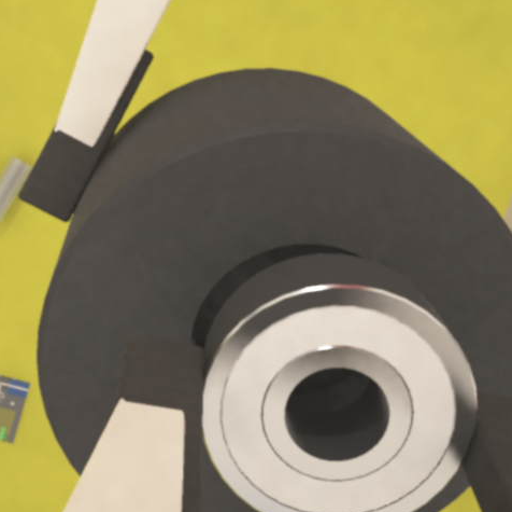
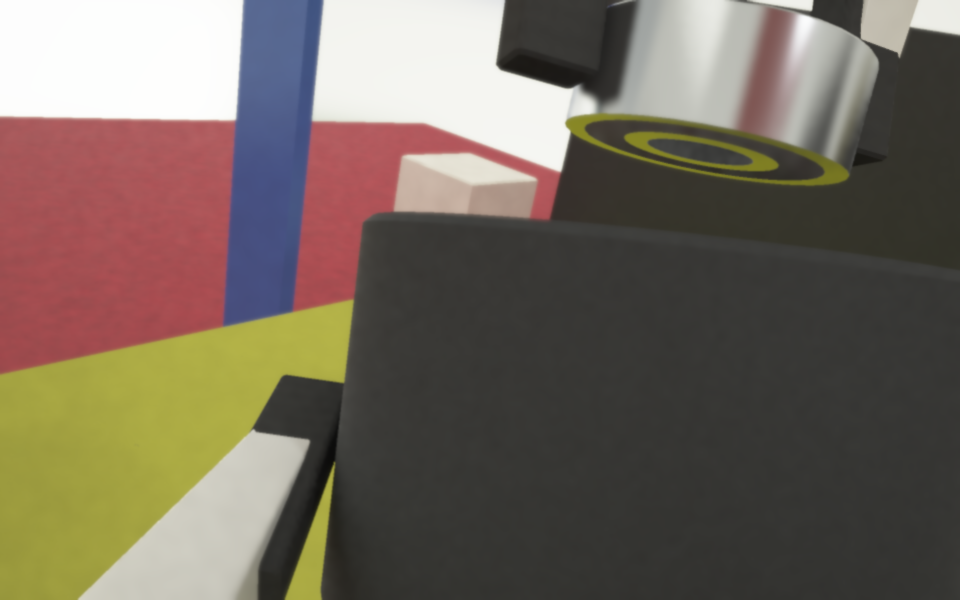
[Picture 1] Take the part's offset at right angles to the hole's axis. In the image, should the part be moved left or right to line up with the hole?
Left
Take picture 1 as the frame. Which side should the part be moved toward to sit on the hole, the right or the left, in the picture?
left
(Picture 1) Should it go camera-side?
No.
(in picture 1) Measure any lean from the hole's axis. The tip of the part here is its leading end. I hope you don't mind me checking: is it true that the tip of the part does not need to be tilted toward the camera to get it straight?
No
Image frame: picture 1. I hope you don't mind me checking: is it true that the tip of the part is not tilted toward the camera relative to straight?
Yes
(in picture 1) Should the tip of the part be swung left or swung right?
It should be swung left.
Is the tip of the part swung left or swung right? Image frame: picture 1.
It's swung right.
